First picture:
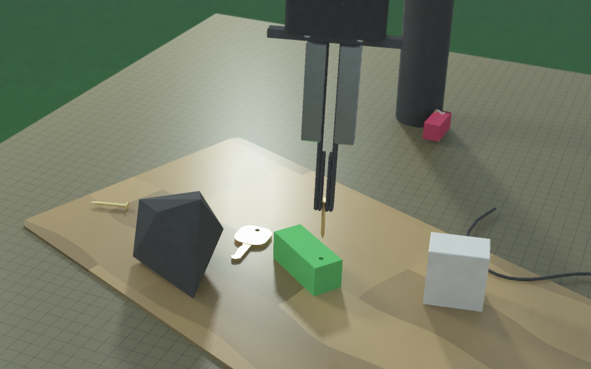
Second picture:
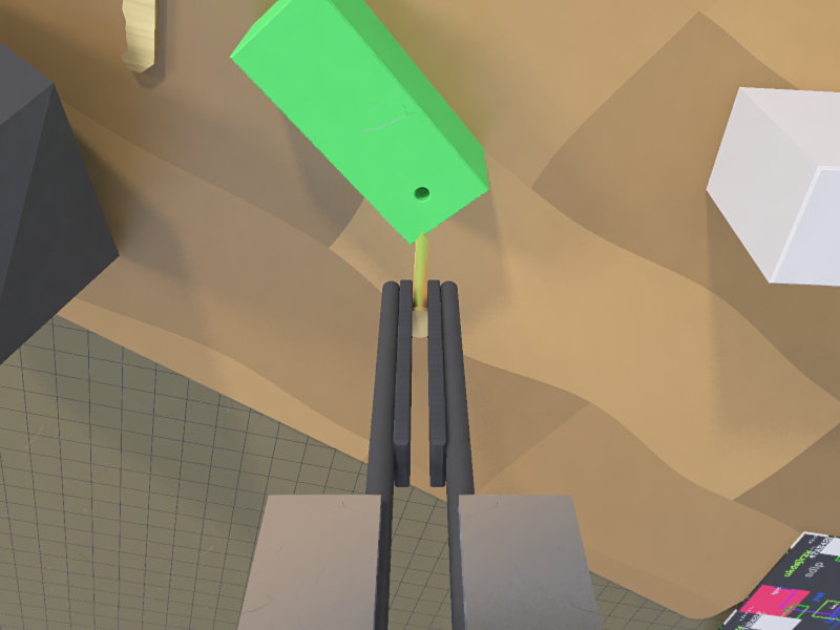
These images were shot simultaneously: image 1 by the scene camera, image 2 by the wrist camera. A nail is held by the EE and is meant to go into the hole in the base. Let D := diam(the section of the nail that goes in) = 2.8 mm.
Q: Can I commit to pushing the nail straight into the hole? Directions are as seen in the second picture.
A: Yes. It's lined up and straight, so push it straight in.
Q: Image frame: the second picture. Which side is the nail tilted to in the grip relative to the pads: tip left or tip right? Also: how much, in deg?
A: Right, 1 deg
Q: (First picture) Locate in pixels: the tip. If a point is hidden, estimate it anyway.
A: (322, 238)
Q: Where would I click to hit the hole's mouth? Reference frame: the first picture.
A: (321, 258)
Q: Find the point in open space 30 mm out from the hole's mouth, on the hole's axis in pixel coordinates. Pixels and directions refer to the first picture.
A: (323, 222)
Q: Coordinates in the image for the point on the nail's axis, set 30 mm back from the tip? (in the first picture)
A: (323, 202)
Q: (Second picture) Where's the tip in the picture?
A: (422, 232)
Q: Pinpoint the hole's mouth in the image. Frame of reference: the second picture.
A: (422, 194)
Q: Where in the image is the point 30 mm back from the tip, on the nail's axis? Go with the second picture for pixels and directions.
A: (419, 317)
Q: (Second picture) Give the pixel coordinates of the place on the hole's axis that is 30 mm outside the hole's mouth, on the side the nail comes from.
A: (420, 264)
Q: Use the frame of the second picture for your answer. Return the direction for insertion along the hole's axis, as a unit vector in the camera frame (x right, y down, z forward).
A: [0.01, -0.60, 0.80]
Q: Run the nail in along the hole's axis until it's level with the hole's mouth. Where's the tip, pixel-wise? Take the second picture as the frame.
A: (423, 195)
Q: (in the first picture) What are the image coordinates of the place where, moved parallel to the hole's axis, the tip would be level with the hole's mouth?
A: (321, 258)
